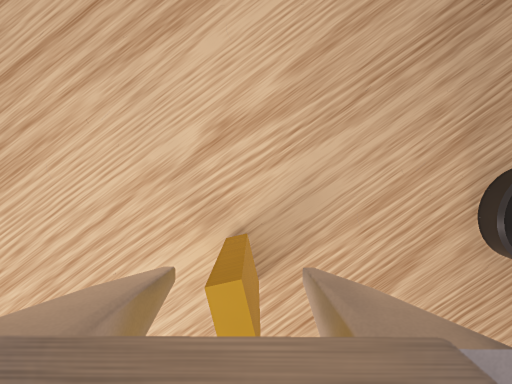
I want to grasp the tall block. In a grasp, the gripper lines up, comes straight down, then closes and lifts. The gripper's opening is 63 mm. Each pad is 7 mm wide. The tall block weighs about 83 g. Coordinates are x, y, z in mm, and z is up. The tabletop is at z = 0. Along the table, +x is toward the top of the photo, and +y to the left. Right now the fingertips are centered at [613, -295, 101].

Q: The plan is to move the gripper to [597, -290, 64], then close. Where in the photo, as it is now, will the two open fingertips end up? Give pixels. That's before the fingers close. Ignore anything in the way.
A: [189, 272] and [283, 273]

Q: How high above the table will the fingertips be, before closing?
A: 64 mm

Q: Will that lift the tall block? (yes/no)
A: yes

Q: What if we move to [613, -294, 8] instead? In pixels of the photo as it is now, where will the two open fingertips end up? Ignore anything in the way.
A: [210, 227] and [280, 228]

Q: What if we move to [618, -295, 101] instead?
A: [175, 264] and [302, 265]

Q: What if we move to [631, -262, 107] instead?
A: [97, 242] and [234, 243]

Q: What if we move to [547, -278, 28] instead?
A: [188, 310] and [263, 310]

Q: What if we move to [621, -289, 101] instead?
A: [163, 257] and [291, 258]

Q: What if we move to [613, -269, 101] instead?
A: [123, 273] and [250, 274]

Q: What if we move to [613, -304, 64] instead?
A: [208, 248] and [304, 249]

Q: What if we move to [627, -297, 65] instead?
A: [197, 228] and [294, 228]
